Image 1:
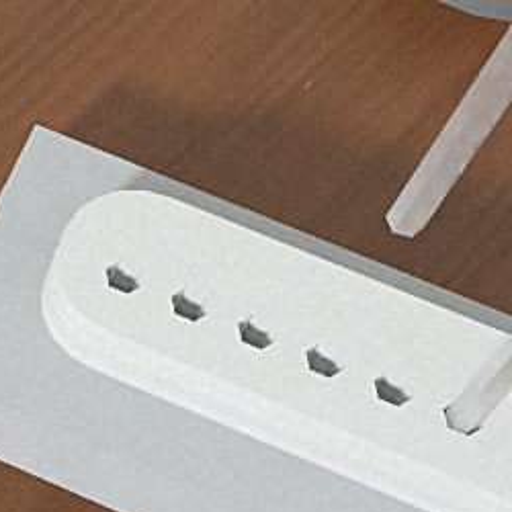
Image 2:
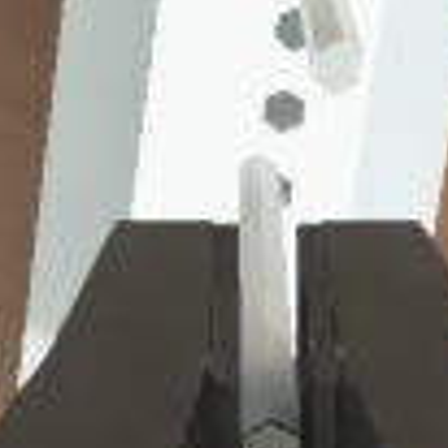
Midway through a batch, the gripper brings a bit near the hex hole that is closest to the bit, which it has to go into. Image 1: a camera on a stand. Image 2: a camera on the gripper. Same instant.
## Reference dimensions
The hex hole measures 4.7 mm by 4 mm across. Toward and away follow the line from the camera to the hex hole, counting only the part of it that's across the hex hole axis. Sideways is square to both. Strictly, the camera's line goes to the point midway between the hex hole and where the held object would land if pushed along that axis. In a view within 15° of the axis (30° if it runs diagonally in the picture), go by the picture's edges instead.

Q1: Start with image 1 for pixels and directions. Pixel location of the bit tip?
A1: (403, 223)
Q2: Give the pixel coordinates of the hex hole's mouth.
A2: (325, 360)
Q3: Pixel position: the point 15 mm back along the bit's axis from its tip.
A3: (464, 133)
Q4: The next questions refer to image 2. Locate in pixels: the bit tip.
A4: (258, 173)
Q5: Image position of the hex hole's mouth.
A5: (283, 111)
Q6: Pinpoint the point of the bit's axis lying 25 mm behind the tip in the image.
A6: (261, 253)
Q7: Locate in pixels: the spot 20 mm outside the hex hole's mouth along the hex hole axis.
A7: (289, 159)
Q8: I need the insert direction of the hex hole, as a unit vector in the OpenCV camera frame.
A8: [0.00, -0.28, 0.96]
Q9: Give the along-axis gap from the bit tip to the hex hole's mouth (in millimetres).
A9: 23.2
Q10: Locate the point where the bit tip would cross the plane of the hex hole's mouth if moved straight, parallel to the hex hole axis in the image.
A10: (255, 116)
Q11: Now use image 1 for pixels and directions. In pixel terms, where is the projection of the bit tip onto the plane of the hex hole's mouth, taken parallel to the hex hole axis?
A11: (325, 339)
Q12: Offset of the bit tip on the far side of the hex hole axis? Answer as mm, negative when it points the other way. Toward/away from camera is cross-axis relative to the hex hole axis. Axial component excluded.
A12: 2.4
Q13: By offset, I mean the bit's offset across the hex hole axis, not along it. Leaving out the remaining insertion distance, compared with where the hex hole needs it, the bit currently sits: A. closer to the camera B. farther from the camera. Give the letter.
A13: B
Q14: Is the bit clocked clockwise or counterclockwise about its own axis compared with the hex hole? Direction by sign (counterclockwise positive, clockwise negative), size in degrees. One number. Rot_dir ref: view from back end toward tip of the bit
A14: 8
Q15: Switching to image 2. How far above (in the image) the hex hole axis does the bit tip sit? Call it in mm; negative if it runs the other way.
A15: -0.4
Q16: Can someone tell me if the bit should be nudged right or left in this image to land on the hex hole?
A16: It should be nudged right.
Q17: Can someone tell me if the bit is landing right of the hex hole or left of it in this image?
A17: It's landing left of it.
